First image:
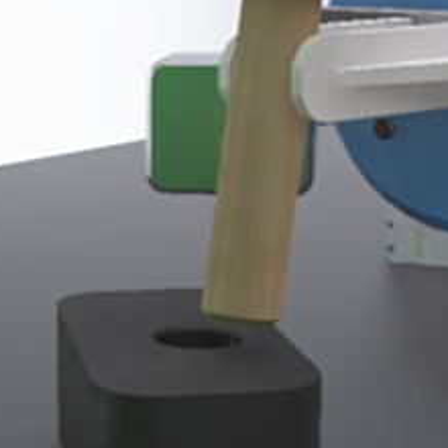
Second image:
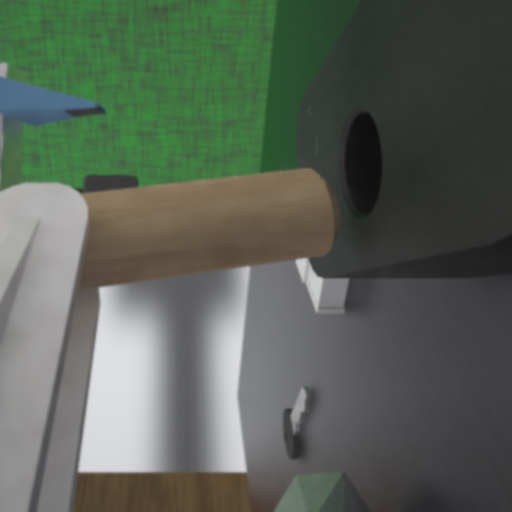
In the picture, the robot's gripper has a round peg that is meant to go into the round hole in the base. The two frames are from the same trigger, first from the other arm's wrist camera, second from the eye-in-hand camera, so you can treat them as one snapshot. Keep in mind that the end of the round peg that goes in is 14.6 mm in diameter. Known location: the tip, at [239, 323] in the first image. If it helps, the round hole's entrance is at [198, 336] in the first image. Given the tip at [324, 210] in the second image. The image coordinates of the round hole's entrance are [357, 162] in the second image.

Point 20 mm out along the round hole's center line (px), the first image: [199, 232]
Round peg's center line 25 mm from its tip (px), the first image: [257, 188]
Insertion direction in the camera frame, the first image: [0.01, 0.98, 0.20]
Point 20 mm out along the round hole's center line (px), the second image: [231, 162]
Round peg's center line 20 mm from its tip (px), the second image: [208, 224]
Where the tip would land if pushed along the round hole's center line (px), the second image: [347, 210]
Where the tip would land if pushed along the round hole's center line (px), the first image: [239, 344]

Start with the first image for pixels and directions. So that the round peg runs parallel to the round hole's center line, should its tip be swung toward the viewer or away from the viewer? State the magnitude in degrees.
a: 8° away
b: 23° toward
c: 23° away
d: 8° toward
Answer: a

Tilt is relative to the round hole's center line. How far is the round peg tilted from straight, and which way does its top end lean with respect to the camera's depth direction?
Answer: 8 degrees, top end away from the camera

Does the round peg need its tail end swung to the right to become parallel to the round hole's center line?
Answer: No

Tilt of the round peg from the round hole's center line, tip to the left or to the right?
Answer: Left

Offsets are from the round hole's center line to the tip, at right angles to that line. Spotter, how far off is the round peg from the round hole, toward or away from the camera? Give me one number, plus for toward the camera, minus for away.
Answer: +5 mm

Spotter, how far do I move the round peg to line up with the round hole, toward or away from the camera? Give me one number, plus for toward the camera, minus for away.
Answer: -5 mm

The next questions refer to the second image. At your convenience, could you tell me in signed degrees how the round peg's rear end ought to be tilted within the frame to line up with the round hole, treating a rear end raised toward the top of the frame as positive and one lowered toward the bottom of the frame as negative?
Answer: +7°

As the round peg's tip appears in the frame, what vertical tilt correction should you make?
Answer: Tip tilted down
